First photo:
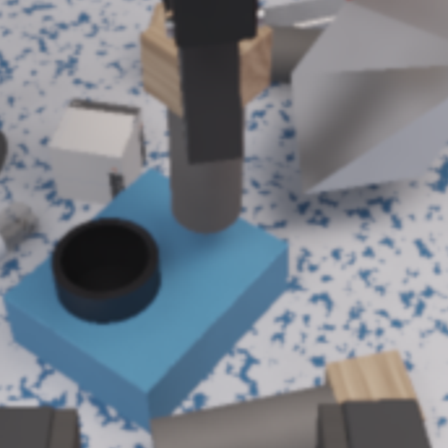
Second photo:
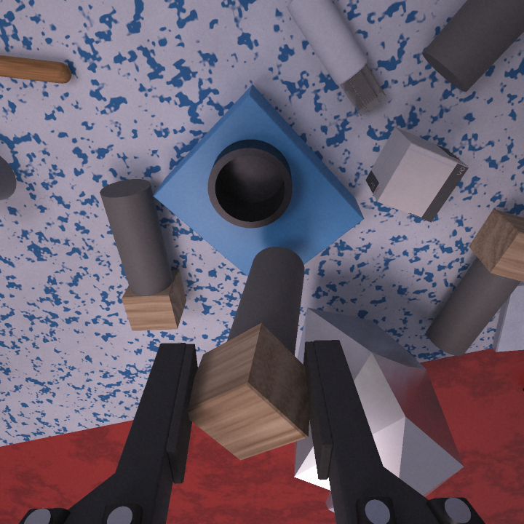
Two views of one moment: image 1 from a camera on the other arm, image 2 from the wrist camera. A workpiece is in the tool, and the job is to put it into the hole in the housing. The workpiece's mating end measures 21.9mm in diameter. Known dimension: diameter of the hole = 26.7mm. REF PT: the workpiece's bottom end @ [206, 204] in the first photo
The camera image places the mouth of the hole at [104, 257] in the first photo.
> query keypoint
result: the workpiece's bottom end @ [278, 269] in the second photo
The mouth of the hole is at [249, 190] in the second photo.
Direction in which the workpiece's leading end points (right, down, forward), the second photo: [0.16, -0.55, 0.82]
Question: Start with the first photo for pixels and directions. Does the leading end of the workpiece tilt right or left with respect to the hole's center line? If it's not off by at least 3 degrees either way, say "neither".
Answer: neither
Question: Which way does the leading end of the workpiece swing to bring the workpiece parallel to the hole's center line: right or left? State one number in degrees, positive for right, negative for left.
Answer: 1.2
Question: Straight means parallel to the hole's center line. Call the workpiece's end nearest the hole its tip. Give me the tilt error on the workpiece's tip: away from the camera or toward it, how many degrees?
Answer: Away from the camera, 7.2°
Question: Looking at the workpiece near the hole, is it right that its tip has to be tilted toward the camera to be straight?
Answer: Yes
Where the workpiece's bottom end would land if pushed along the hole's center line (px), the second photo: [278, 262]
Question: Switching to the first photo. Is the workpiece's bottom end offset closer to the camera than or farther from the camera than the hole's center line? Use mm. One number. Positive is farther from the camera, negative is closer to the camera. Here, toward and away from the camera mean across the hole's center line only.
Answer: 12
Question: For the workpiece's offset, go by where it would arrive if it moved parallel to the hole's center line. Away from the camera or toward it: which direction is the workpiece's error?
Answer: Away from the camera.
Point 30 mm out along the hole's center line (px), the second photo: [244, 226]
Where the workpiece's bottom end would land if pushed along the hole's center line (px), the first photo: [207, 216]
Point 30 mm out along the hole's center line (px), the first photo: [94, 186]
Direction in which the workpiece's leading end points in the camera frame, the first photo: [-0.02, 0.61, 0.79]
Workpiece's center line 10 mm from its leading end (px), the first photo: [206, 184]
